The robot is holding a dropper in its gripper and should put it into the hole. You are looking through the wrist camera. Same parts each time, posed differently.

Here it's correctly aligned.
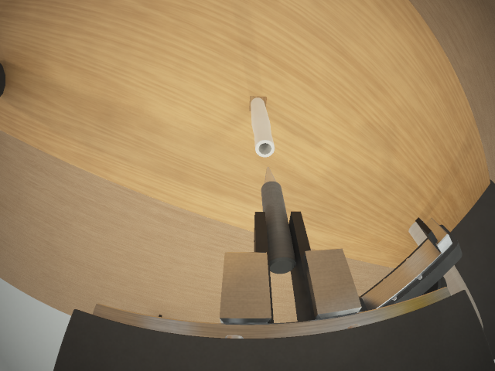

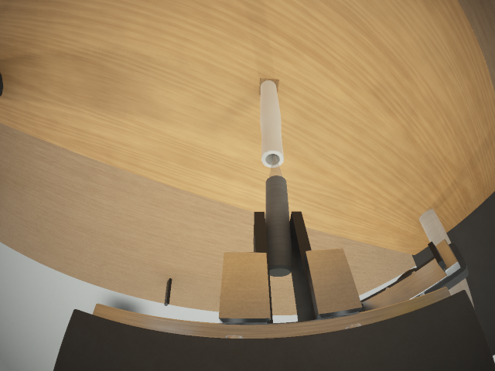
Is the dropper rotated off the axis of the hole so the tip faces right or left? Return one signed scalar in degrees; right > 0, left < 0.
0
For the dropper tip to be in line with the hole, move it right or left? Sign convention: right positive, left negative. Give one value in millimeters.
-1.4
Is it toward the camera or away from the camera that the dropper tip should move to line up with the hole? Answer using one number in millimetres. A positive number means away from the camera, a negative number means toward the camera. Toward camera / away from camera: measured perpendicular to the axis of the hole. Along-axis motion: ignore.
5.9
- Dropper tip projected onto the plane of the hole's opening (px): [274, 152]
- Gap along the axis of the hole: 4.4 mm

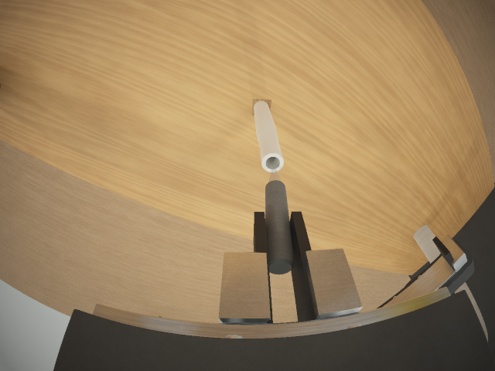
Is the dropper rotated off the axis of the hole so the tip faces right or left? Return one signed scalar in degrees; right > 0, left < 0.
4
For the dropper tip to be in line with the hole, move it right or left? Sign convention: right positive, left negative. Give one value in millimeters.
-0.2
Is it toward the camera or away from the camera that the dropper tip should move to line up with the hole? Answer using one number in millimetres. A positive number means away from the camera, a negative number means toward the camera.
0.0
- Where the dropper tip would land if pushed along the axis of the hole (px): [273, 163]
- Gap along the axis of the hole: 4.1 mm
